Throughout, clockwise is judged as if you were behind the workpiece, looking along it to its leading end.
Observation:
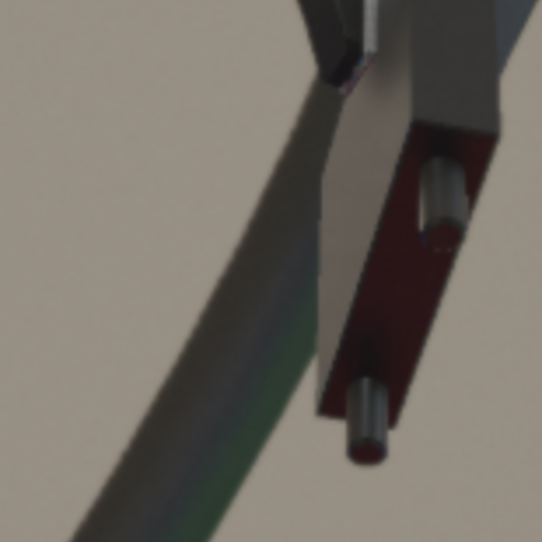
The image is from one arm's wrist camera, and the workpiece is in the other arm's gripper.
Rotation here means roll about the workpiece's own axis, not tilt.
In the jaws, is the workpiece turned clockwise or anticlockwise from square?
clockwise
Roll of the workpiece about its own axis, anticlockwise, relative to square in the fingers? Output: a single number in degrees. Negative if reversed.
-14
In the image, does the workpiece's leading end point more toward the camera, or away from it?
toward
